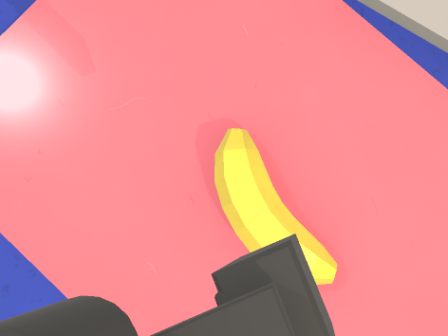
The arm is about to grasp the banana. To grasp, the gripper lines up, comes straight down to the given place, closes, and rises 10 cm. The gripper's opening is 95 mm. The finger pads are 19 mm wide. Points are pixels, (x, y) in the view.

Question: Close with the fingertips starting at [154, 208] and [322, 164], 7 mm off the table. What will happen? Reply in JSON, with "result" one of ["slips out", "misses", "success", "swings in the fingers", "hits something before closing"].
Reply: {"result": "success"}
